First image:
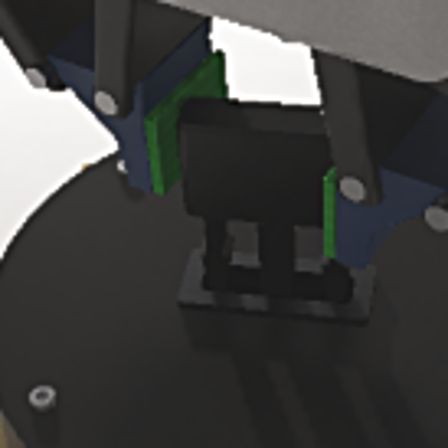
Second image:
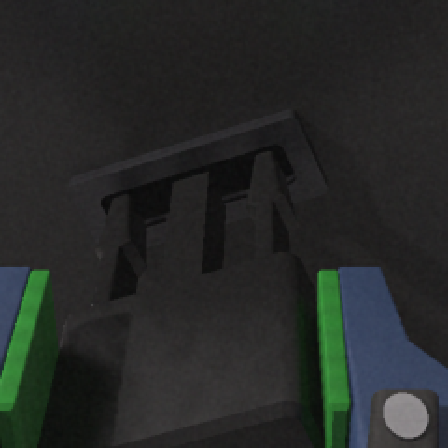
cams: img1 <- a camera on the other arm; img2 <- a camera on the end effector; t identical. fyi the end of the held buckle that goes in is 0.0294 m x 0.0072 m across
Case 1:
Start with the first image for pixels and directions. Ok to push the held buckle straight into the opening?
Yes. It's lined up and straight, so push it straight in.
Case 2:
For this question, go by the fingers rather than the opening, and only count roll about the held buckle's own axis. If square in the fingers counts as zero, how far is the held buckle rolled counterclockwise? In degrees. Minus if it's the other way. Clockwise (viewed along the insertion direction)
21
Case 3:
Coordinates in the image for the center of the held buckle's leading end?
(278, 283)
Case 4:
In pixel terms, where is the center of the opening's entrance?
(277, 283)
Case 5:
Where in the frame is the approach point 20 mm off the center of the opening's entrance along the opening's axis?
(274, 205)
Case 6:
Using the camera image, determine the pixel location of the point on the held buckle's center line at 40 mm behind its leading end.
(271, 118)
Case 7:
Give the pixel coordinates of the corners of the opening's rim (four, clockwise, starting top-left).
(206, 262), (356, 276), (350, 304), (198, 289)
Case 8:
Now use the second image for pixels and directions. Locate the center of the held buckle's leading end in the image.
(199, 192)
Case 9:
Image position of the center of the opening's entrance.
(197, 190)
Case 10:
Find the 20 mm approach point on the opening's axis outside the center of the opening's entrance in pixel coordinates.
(187, 305)
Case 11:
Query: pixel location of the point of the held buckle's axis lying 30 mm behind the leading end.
(183, 381)
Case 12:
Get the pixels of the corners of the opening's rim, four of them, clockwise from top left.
(97, 198), (280, 142), (298, 181), (118, 236)
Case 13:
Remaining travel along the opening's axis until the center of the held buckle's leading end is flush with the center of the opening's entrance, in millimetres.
0.2 mm
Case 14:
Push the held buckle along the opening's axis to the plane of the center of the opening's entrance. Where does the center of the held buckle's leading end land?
(199, 191)
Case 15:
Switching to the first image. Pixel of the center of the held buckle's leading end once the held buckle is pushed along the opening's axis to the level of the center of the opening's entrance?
(278, 284)
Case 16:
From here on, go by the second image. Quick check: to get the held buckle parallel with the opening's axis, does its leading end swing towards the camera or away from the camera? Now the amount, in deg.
0°
